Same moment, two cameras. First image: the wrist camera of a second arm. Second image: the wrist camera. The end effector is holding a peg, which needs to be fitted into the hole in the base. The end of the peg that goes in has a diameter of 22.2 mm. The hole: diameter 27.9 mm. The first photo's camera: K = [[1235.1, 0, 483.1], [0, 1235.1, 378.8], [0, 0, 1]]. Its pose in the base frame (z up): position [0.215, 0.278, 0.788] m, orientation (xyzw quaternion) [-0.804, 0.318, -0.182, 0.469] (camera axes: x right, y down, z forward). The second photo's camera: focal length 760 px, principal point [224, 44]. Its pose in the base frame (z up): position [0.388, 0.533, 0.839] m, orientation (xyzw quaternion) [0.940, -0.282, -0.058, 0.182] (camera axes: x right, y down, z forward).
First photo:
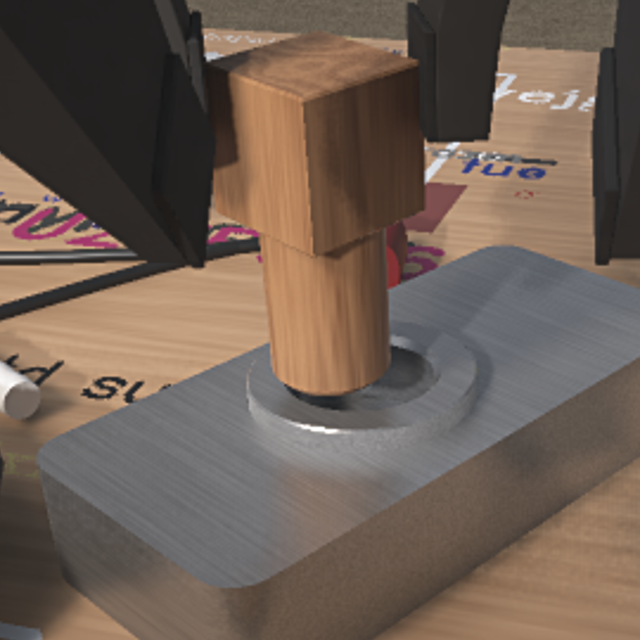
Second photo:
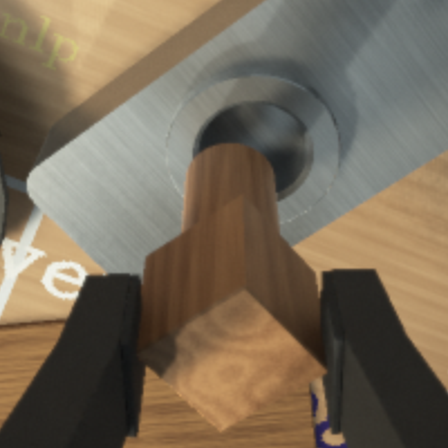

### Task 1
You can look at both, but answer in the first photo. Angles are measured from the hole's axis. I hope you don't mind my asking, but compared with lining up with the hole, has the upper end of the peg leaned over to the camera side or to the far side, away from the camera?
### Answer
Camera side
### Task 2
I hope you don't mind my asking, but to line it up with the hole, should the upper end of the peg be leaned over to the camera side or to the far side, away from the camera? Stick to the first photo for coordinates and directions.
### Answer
Far side
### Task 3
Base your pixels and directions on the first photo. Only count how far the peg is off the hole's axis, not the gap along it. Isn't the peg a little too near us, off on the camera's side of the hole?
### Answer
Yes
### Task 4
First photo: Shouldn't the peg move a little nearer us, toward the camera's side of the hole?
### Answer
No
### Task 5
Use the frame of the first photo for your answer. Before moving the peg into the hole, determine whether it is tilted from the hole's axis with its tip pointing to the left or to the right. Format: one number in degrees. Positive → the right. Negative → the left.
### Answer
0
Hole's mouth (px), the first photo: [362, 370]
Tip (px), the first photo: [332, 370]
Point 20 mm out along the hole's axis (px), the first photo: [356, 276]
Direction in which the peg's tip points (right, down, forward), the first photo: [-0.01, 0.85, 0.53]
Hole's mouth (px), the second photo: [253, 155]
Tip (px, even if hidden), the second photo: [229, 176]
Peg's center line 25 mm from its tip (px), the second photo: [230, 240]
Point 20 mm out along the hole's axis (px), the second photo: [255, 199]
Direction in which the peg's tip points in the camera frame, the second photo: [0.00, -0.42, 0.91]
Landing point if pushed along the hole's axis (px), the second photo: [229, 170]
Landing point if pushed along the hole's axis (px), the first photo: [333, 384]
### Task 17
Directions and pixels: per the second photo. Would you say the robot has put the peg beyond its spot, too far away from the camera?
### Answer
Yes
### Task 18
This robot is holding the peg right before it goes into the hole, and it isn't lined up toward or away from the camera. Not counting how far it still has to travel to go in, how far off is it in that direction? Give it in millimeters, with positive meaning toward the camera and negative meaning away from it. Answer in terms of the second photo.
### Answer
-4.2 mm
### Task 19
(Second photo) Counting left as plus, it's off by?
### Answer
6.1 mm
